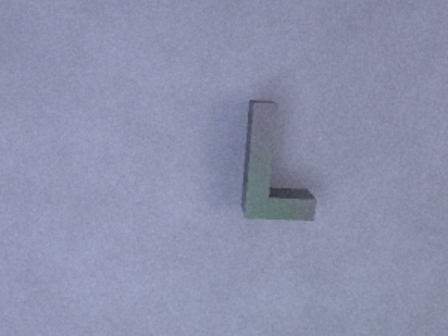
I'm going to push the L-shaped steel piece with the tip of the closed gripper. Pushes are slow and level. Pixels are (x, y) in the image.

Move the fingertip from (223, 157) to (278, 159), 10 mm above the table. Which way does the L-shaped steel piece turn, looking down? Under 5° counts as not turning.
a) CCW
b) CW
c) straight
b
